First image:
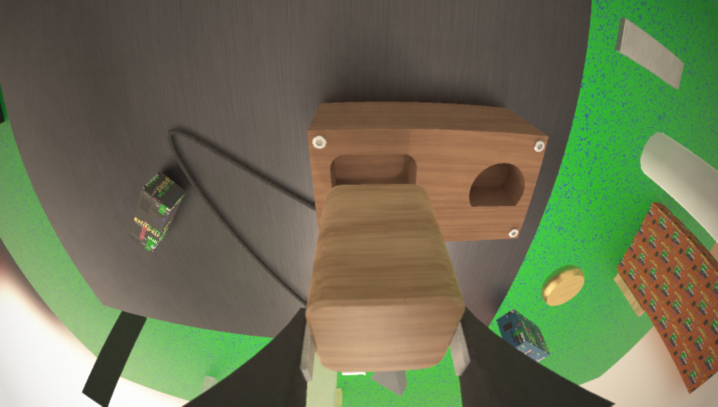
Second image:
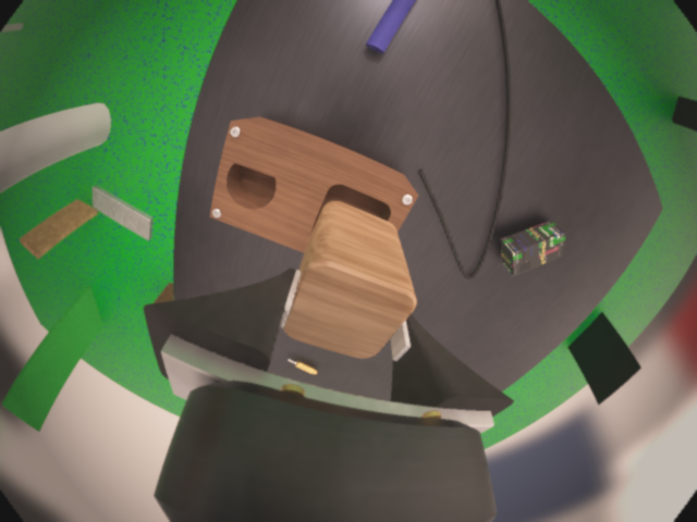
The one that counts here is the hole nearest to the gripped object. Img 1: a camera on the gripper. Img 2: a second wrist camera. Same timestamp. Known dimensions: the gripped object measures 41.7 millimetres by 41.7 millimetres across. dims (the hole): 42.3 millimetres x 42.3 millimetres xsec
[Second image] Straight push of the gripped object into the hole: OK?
Yes. It's lined up and straight, so push it straight in.
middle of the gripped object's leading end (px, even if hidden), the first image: (376, 225)
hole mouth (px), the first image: (373, 192)
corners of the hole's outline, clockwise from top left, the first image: (329, 154), (418, 153), (411, 224), (334, 226)
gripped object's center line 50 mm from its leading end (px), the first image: (383, 326)
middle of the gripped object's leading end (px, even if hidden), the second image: (349, 243)
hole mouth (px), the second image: (350, 222)
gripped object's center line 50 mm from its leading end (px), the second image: (346, 307)
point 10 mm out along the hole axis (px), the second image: (350, 229)
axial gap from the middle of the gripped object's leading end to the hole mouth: 27.5 mm
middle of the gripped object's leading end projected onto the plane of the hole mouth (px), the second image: (350, 222)
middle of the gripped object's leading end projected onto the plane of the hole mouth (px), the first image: (373, 192)
